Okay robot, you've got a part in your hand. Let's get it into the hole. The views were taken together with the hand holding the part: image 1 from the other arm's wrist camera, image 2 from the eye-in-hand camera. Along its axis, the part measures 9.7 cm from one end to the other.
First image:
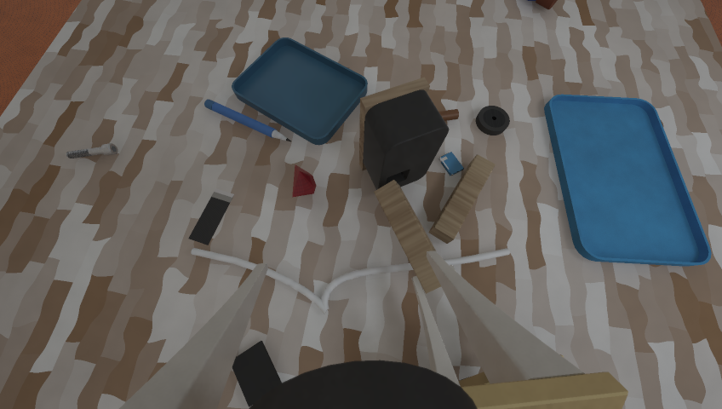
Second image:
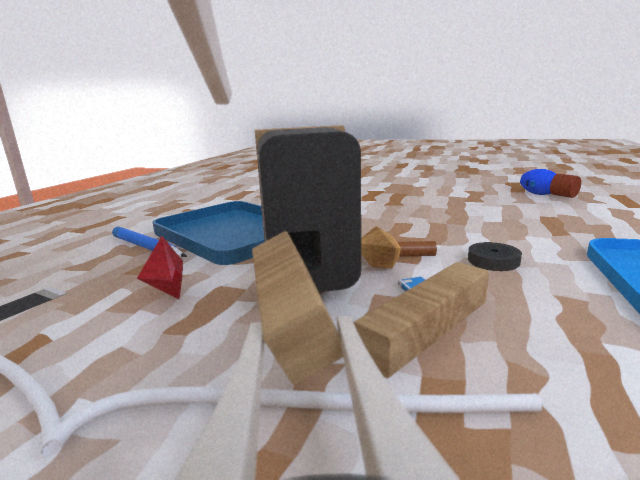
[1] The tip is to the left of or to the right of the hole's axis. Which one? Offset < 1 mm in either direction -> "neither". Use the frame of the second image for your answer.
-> Left
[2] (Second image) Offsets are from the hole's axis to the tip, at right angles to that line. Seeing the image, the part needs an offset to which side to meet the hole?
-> The right
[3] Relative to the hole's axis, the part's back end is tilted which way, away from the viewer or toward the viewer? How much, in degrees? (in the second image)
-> 3° toward
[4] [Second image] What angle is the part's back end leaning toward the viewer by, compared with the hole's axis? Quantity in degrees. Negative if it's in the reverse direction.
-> 3
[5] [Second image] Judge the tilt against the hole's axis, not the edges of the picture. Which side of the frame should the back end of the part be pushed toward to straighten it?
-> Left
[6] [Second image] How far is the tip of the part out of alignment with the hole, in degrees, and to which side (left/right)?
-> 2 degrees, left
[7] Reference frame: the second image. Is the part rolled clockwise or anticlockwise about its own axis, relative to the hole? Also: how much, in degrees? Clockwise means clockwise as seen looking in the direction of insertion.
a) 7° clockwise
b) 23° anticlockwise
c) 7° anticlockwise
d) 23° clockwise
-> b
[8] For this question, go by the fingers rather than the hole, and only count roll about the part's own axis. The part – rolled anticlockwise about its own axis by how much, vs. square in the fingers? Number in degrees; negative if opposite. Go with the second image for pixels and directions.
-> 24
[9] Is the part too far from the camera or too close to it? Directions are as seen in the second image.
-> Too close to the camera, by 4 mm.
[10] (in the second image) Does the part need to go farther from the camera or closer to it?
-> Farther from the camera, by 4 mm.
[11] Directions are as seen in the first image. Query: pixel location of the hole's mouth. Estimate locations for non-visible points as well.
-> (397, 178)
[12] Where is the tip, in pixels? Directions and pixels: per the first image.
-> (387, 188)
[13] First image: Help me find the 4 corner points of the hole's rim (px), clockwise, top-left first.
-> (387, 177), (410, 168), (406, 179), (384, 187)
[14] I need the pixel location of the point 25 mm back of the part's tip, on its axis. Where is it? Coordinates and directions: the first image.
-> (399, 211)
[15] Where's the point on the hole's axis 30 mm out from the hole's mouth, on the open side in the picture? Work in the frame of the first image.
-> (411, 206)
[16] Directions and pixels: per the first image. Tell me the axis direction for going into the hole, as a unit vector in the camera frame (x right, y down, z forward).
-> [-0.39, -0.87, 0.31]
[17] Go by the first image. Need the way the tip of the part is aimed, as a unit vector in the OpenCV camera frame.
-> [-0.41, -0.84, 0.35]
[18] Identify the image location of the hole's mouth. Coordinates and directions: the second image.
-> (300, 251)
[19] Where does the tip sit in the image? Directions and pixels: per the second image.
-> (278, 256)
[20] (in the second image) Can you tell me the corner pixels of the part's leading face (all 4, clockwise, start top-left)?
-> (251, 249), (286, 230), (304, 262), (270, 281)
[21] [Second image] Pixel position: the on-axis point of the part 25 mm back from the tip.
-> (283, 271)
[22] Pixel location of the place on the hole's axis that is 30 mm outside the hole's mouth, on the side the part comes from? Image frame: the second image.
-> (308, 271)
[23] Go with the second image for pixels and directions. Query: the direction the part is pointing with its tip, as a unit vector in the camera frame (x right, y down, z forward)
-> [-0.20, -0.27, 0.94]
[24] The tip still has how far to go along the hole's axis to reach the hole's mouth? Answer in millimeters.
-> 6 mm
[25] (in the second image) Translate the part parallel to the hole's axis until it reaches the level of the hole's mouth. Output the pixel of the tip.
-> (277, 252)
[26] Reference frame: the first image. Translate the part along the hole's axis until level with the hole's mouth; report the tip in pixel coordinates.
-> (384, 183)
